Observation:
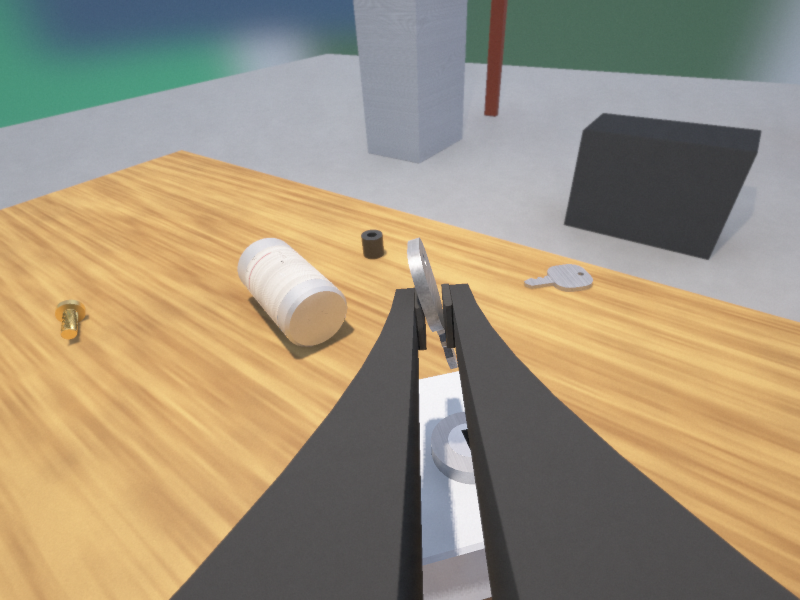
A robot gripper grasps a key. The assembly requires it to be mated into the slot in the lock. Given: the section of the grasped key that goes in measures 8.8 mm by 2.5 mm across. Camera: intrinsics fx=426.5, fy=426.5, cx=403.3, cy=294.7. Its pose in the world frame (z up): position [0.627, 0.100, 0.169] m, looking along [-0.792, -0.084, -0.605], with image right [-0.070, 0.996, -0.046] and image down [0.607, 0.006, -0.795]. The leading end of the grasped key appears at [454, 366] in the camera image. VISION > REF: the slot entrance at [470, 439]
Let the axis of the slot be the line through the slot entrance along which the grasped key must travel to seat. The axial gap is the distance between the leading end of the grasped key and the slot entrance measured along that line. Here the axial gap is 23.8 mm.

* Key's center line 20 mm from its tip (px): [436, 315]
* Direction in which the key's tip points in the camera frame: [0.31, 0.86, 0.40]
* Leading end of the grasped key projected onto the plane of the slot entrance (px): [455, 419]
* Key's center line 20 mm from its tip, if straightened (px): [452, 314]
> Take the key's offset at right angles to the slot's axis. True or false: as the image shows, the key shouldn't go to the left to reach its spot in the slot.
True
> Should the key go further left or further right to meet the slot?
right
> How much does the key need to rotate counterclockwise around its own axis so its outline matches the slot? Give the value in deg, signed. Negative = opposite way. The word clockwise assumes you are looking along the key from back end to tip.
+14
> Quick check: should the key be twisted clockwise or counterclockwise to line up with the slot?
counterclockwise
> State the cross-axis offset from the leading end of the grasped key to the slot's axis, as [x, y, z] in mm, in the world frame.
[9.0, 4.5, 1.7]
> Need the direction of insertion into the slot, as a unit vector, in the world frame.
[0.16, 0.05, -0.99]
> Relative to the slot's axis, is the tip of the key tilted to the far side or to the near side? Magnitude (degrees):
1° to the near side
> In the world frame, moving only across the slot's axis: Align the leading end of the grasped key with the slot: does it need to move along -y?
No
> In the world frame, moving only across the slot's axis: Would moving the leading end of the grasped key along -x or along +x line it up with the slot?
+x
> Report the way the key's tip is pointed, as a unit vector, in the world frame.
[0.18, 0.29, -0.94]
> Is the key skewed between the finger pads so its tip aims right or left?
Right
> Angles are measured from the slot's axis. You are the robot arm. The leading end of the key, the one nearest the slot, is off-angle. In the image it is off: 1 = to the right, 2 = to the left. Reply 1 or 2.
1
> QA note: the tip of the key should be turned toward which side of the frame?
Left
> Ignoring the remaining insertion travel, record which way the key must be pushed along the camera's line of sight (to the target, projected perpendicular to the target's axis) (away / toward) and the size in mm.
Toward, 9.1 mm
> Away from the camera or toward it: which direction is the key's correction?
Toward the camera.
